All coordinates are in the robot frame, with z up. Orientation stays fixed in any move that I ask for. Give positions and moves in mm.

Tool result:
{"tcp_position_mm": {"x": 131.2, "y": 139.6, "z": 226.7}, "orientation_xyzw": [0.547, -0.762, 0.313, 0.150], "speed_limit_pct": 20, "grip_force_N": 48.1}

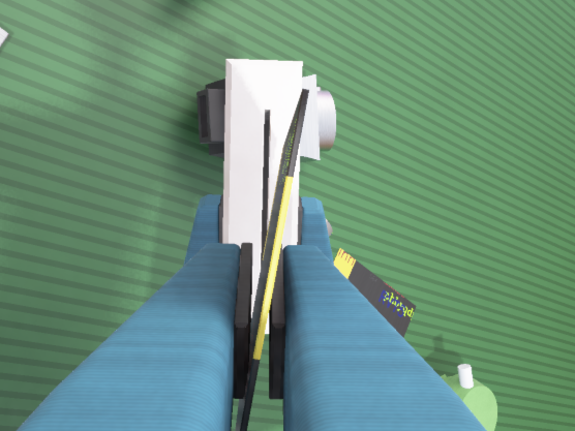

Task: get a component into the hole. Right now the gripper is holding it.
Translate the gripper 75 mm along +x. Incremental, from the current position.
{"x": 75.0, "y": 0.0, "z": 0.0}
